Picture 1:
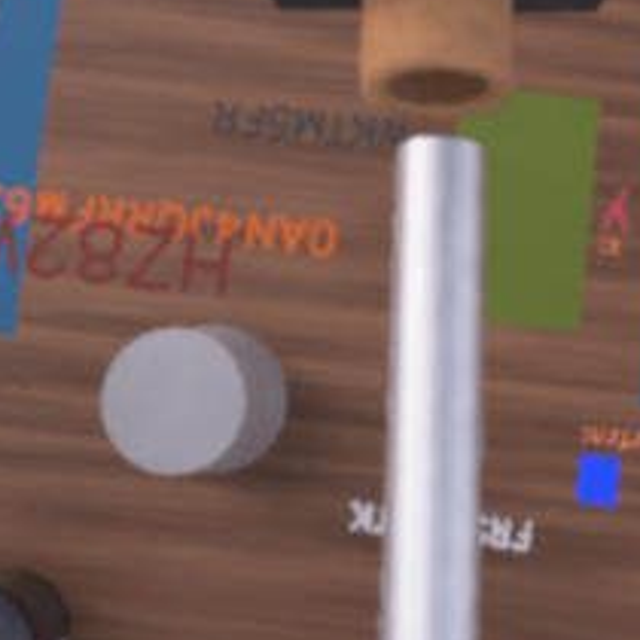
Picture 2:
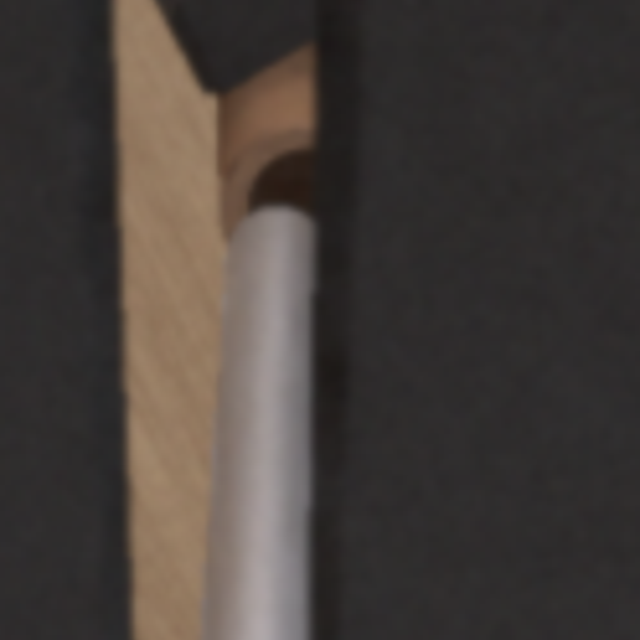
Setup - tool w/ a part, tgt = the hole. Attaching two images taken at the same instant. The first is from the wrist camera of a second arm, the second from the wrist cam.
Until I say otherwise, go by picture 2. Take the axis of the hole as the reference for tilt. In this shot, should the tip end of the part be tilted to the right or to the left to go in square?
It should be tilted to the left.

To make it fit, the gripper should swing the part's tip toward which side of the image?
Left

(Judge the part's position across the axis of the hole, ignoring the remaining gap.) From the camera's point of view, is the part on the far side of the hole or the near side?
The far side

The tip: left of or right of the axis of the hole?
Left
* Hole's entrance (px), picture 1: (436, 93)
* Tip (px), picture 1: (441, 152)
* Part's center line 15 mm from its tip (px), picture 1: (436, 361)
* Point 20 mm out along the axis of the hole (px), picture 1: (434, 371)
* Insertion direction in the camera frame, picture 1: [0.01, -0.92, 0.38]
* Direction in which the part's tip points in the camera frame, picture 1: [0.03, -0.94, 0.35]
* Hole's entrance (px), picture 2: (304, 210)
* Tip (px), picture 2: (276, 260)
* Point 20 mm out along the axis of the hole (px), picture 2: (311, 376)
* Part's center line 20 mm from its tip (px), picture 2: (269, 430)
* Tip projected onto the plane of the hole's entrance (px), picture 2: (275, 231)
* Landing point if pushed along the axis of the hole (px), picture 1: (441, 105)

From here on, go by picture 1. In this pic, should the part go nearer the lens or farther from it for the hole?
Nearer

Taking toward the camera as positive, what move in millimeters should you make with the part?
2 mm

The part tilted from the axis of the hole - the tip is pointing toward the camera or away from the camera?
Toward

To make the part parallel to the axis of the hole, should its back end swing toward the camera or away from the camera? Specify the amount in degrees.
Toward, 2.1°

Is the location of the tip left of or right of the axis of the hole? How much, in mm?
0 mm
